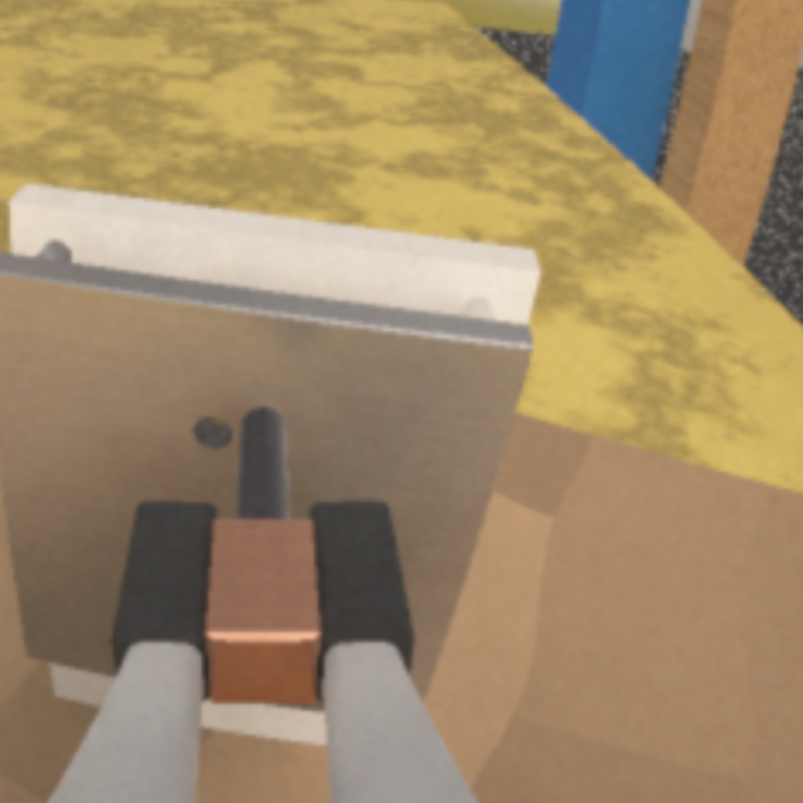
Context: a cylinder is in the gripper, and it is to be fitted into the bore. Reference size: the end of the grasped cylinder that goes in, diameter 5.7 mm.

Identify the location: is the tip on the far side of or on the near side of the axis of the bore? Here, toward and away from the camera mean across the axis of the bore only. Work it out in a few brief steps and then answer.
Tip at (263, 426), bore at (212, 433)
Gap along the axis ≈ 14.5 mm
Pushed straight in, it lands at (277, 363)
Its miss has a component of 84.6 px to the near side
Scale that way ≈ 5.64 px/mm
Offset = 84.6 / 5.64 = 15.0 mm
Final answer: near side
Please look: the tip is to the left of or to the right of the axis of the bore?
right
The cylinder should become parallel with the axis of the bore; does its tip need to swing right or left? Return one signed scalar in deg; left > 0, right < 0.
-7
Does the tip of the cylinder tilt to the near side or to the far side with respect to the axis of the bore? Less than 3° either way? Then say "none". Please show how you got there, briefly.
Tip at (263, 426)
30 mm back along its center line: (263, 589)
If it were straight, that would be at (220, 607)
The difference has a component of 24.4 px to the near side
At about 6.62 px/mm, that's 24.4 / 6.62 = 3.7 mm
Its rear end leans asin(3.7 / 30) = 7° that way, so its tip points to the far side
Final answer: far side
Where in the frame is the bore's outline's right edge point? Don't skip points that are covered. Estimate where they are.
(232, 438)
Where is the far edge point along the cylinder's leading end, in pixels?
(258, 445)
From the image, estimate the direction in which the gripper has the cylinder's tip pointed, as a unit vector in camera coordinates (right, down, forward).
[0.00, -0.33, 0.95]
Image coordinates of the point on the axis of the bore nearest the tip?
(192, 498)
